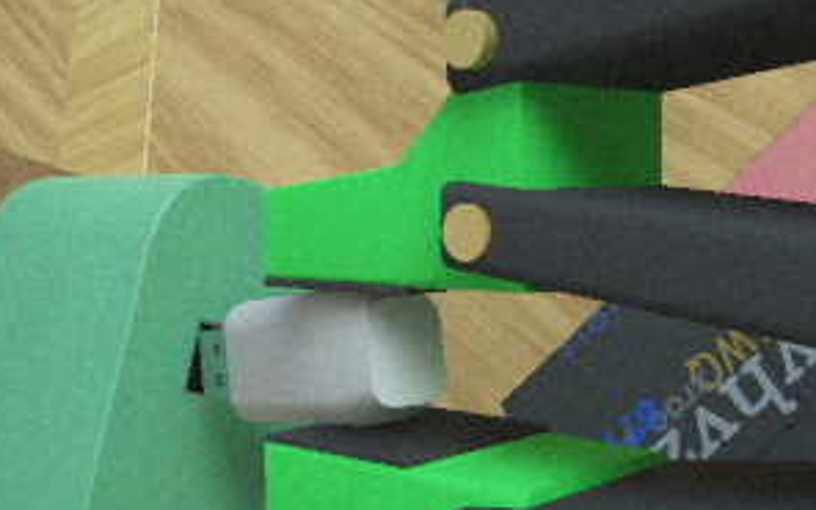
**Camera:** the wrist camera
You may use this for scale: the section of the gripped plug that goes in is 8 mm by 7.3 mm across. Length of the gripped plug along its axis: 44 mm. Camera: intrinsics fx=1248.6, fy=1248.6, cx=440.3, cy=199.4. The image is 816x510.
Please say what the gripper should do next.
Tilt the gripped plug's back end 4 degrees toward the bottom of the picture and 19 degrees away from the viewer, pivoting on its leading end. Roll it 17 degrees clockwise, as seen from its back end. Move the gripped plug 2.6 mm away from the viewer. Then push it straight in.
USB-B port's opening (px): [217, 361]
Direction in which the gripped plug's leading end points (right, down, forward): [-0.51, 0.14, 0.85]
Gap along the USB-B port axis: 5.6 mm
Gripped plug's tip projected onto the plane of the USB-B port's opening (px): [200, 358]
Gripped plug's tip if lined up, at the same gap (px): [246, 365]
